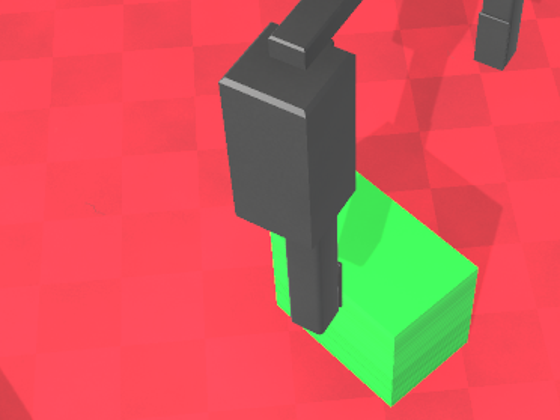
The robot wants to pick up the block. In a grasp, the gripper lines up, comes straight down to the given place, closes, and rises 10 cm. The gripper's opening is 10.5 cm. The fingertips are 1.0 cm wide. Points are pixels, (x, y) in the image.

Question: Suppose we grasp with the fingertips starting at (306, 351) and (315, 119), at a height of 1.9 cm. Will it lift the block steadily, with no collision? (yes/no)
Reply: no
